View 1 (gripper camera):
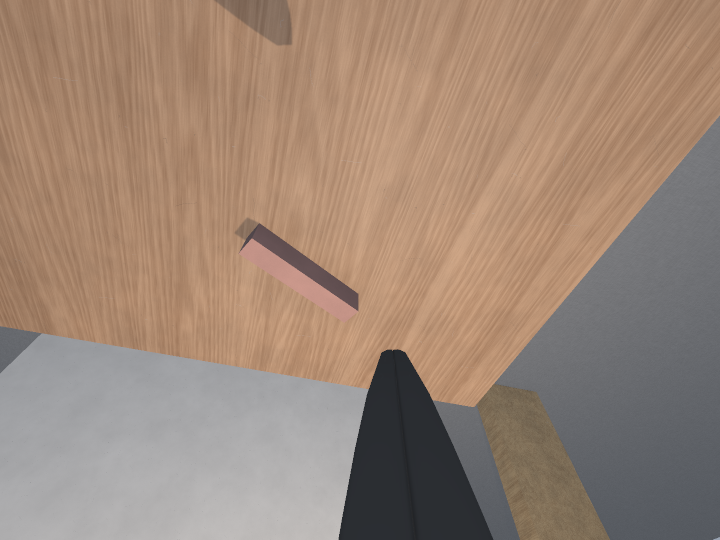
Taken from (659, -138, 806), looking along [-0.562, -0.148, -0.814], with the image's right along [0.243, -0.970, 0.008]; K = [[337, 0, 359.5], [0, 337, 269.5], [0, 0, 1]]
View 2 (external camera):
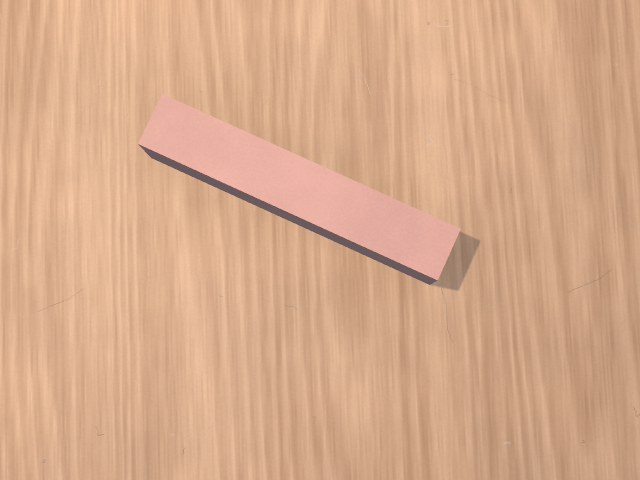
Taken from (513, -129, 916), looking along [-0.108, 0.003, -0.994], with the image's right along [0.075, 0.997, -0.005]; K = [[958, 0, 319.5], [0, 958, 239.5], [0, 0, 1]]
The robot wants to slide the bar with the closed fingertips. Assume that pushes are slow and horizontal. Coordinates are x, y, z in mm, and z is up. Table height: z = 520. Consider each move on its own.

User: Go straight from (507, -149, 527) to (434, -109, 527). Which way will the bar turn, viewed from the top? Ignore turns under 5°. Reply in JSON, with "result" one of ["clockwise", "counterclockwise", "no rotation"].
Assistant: {"result": "counterclockwise"}

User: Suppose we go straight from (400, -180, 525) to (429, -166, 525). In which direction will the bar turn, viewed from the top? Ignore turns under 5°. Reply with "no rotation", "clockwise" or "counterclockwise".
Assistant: counterclockwise

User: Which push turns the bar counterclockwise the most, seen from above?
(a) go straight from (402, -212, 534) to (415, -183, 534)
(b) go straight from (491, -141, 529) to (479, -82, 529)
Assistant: (b)

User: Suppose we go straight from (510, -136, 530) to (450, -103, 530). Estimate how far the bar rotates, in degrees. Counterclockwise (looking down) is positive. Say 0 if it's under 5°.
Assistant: 28

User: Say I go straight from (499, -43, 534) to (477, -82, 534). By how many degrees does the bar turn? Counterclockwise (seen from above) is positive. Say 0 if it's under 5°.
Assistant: 0

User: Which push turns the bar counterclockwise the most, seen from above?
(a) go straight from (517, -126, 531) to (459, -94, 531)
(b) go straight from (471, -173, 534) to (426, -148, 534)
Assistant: (a)

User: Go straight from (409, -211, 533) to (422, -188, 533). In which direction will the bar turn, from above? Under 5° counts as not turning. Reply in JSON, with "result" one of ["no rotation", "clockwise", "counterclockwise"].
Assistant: {"result": "no rotation"}
